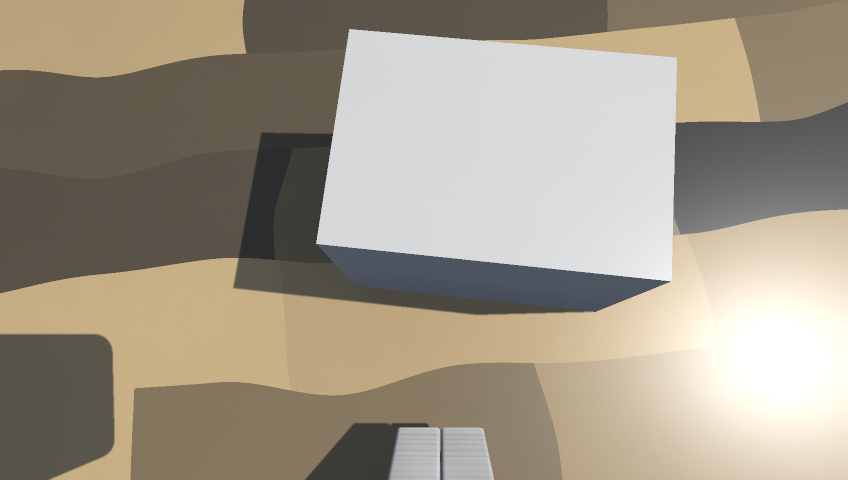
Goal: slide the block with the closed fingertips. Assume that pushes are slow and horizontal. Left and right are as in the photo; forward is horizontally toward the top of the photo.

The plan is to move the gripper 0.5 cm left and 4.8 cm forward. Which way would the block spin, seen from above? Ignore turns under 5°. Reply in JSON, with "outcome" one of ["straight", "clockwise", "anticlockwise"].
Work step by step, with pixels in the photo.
The push goes from (440, 452) to (420, 248).
In the photo, it goes mostly up.
The center of mass is at (489, 190). Projected to the push's height, it's at (486, 202).
The push's line passes left of the center of mass.
Pushing up, left of the center of mass, turns it clockwise.
Answer: {"outcome": "clockwise"}
